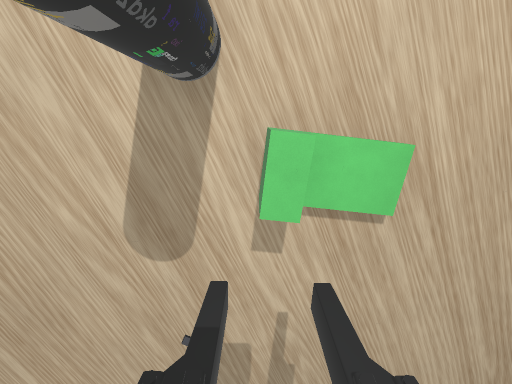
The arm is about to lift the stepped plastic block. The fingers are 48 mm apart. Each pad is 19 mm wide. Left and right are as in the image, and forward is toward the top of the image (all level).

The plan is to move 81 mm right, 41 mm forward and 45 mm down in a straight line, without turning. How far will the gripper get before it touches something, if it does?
All the way
